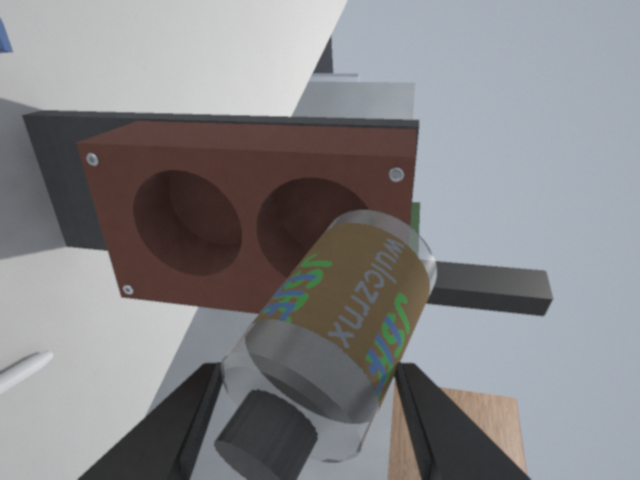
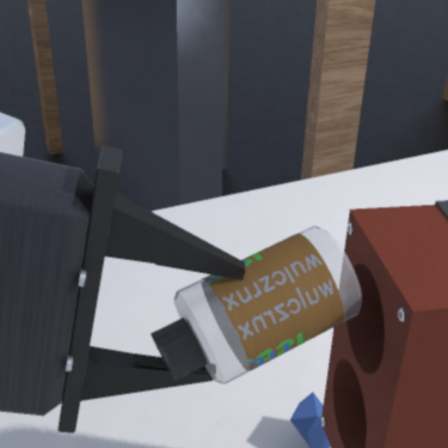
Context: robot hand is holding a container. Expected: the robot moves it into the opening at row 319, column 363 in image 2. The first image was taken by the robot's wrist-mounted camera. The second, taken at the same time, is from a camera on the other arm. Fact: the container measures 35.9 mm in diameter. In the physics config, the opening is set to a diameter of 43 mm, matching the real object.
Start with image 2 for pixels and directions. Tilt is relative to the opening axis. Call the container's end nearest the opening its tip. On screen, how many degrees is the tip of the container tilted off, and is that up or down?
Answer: 21°, up
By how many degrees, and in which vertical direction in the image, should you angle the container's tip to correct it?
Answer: 21° down
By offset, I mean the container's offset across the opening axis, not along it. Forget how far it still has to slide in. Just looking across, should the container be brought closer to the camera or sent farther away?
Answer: farther away
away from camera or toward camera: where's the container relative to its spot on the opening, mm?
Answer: toward camera, 12.7 mm
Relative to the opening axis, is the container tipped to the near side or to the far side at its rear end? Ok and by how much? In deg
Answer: 1° to the far side
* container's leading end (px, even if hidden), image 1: (380, 255)
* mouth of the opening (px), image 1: (315, 236)
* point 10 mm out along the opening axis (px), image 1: (308, 250)
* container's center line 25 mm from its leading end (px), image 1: (345, 312)
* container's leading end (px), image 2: (338, 268)
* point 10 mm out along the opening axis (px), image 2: (339, 321)
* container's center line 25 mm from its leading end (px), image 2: (278, 299)
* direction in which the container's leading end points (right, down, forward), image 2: [0.85, -0.45, 0.29]
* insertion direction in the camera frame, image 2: [0.94, -0.10, 0.33]
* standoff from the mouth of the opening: 12.4 mm
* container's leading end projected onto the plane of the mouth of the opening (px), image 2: (370, 266)
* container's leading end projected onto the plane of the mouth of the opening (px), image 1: (383, 237)
